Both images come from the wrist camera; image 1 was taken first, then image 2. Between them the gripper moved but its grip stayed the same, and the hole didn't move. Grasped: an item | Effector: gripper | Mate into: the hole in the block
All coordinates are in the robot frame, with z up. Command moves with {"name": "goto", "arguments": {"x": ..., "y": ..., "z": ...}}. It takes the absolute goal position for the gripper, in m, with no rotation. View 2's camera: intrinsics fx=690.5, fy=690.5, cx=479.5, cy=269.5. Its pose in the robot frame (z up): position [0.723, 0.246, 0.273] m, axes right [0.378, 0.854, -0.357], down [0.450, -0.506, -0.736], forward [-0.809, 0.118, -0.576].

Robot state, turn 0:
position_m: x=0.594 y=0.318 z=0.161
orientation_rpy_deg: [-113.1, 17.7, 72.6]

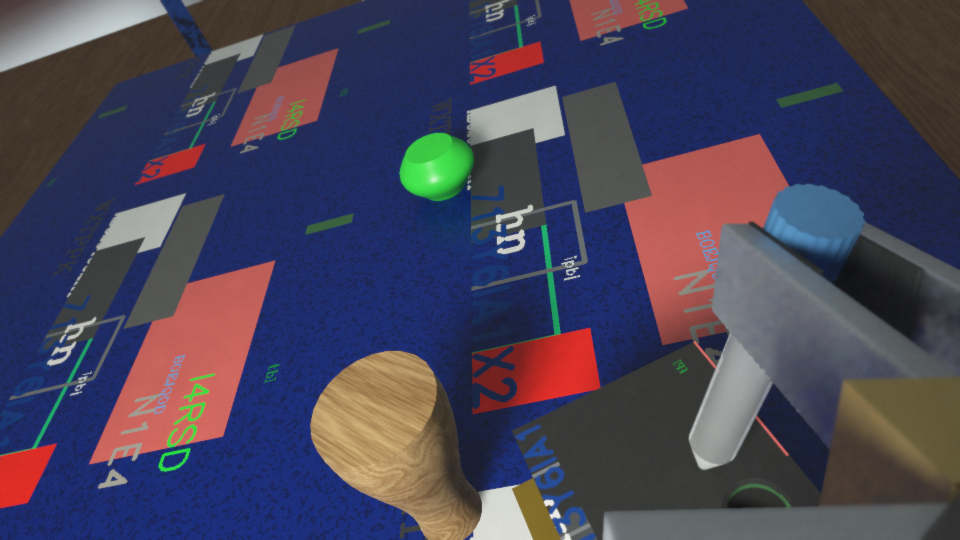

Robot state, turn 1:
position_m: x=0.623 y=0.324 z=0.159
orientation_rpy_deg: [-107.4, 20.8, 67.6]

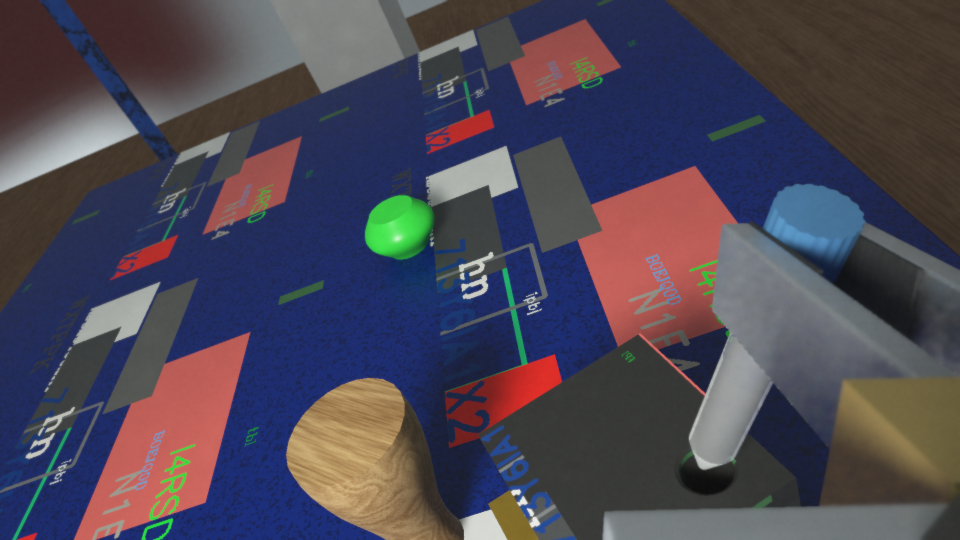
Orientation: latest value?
[-107.4, 20.8, 67.6]

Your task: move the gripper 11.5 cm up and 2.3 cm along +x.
{"name": "goto", "arguments": {"x": 0.646, "y": 0.324, "z": 0.274}}

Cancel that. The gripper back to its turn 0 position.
{"name": "goto", "arguments": {"x": 0.594, "y": 0.318, "z": 0.161}}

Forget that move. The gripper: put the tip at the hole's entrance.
{"name": "goto", "arguments": {"x": 0.624, "y": 0.324, "z": 0.158}}
